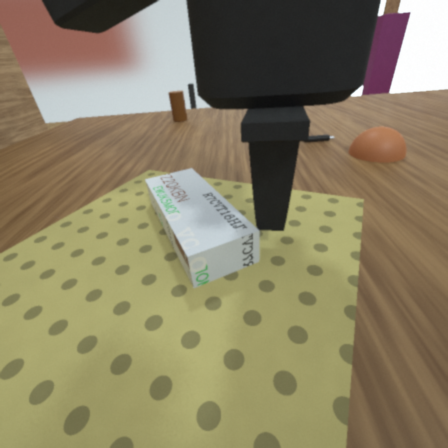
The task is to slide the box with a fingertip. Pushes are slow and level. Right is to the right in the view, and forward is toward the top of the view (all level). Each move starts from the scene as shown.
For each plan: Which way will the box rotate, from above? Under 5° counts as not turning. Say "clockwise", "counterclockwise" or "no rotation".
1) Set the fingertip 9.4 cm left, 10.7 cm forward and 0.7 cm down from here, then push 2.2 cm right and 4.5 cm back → no rotation
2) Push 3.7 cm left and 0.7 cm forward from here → clockwise
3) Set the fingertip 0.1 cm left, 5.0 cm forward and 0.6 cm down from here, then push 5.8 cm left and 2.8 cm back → clockwise
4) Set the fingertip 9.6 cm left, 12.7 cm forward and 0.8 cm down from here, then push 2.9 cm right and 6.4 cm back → no rotation
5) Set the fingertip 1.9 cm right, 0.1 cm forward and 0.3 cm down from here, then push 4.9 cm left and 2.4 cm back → clockwise
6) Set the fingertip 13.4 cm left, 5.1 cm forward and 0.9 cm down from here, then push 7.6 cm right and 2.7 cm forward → clockwise
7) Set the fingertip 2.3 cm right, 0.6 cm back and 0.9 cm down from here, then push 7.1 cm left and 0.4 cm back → clockwise
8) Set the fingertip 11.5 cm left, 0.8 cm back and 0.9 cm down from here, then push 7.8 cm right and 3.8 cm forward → counterclockwise
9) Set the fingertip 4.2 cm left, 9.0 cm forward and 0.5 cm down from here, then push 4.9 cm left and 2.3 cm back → counterclockwise
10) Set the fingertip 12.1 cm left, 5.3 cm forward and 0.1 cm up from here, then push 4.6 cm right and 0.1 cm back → clockwise
